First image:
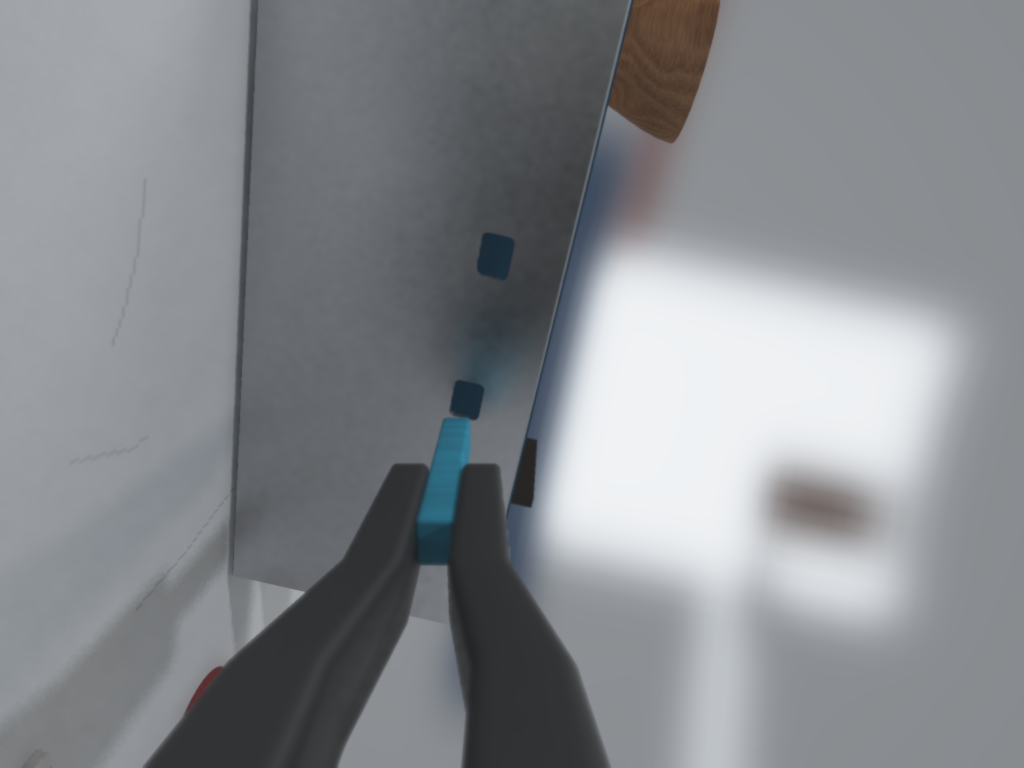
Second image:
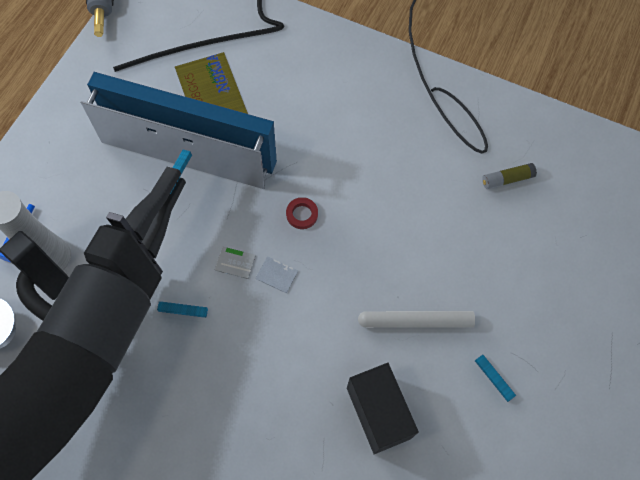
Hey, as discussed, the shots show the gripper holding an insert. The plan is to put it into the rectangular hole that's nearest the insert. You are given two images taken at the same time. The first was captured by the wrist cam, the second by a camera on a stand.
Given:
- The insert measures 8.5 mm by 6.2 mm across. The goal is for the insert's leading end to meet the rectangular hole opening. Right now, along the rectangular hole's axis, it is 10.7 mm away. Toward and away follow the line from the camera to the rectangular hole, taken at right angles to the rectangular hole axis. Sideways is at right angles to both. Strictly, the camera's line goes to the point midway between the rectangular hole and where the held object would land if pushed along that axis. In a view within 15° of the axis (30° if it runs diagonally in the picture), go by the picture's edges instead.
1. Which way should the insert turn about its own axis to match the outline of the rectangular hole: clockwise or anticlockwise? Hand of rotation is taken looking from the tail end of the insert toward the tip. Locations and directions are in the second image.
clockwise
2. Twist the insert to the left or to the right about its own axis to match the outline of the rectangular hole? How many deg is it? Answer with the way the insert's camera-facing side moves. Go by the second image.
right, 12°
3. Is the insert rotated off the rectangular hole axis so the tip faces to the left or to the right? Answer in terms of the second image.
right
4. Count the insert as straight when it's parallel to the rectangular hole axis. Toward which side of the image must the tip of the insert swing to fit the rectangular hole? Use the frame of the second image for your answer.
Left
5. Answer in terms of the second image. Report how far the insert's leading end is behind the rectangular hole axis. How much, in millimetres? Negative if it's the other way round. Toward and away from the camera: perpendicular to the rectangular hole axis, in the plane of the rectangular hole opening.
-1
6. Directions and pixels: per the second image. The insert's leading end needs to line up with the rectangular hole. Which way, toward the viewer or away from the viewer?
away
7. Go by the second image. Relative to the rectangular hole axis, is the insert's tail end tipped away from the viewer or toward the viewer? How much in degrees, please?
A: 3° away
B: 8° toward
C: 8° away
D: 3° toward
D
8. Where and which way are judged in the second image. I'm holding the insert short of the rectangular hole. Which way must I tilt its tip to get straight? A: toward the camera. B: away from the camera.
A
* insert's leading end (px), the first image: [457, 434]
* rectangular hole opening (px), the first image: [466, 400]
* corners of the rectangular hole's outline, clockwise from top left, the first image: [454, 378], [485, 385], [477, 421], [448, 414]
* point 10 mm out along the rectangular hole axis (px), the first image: [459, 418]
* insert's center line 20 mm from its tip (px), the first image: [448, 475]
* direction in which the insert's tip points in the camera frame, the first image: [0.00, -0.33, 0.94]
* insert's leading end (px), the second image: [187, 152]
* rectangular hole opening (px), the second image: [188, 141]
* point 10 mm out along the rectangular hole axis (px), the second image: [184, 150]
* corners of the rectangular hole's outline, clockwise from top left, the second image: [182, 137], [192, 140], [193, 144], [183, 141]
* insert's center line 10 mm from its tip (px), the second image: [182, 160]
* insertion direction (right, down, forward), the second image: [0.30, -0.88, 0.36]
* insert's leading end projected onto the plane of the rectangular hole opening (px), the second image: [191, 142]
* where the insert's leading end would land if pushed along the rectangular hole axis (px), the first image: [464, 414]
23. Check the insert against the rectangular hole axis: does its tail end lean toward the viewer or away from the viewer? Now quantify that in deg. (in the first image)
toward, 5°
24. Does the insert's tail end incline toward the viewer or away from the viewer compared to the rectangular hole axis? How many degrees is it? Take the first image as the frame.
toward, 5°
